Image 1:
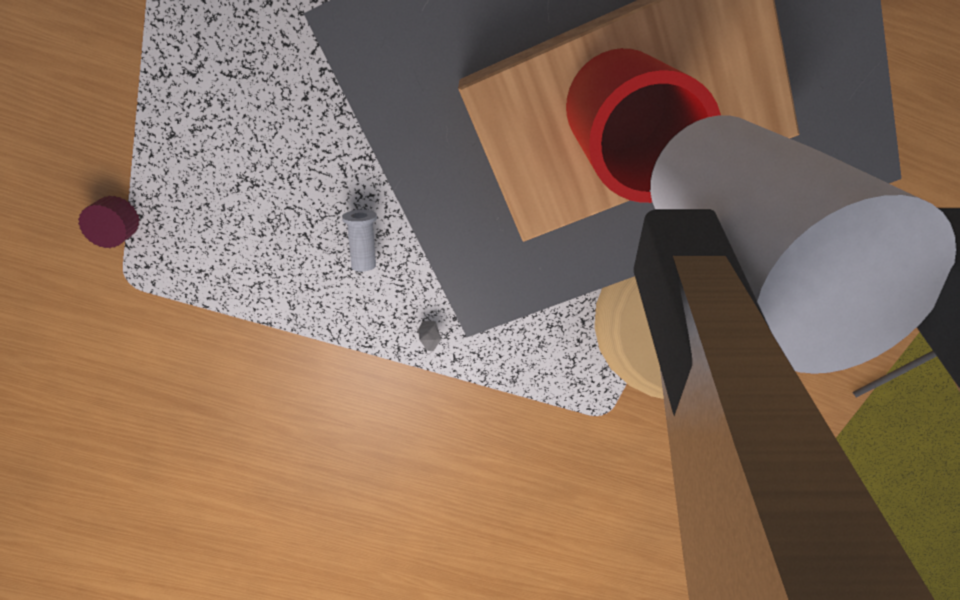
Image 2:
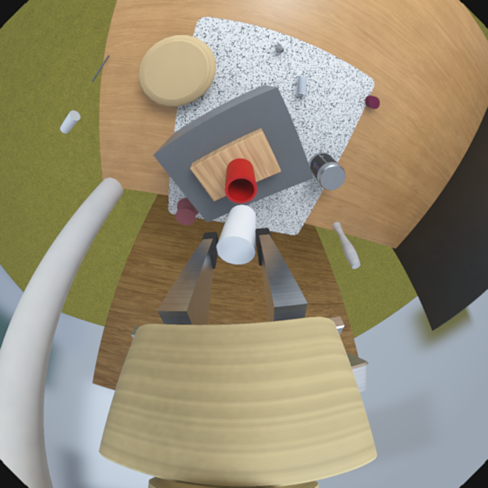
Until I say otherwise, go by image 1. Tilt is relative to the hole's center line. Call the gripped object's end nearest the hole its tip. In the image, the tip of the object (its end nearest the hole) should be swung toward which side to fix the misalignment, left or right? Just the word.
right
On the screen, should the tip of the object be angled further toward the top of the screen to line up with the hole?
No
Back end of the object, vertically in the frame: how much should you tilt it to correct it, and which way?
4.1°, up
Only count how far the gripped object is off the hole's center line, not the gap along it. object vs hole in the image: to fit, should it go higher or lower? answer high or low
low
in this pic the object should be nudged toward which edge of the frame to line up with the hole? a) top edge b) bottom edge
b
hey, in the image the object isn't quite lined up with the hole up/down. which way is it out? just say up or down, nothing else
up
